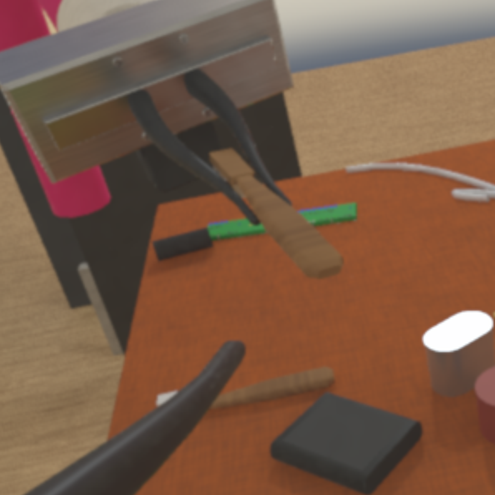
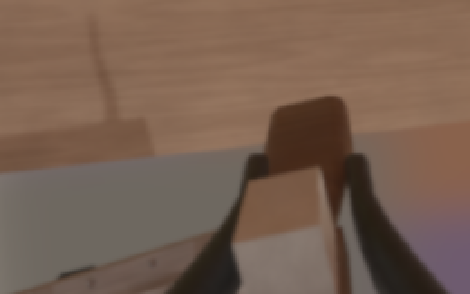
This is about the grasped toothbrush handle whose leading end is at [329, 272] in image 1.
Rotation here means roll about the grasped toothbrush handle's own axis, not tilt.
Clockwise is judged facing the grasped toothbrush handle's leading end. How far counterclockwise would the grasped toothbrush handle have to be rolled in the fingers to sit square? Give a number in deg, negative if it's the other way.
13
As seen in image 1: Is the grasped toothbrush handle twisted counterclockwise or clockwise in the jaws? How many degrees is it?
13 degrees clockwise
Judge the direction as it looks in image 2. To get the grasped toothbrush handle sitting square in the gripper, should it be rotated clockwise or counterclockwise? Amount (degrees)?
13 degrees clockwise
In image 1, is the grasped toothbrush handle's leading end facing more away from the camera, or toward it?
Toward
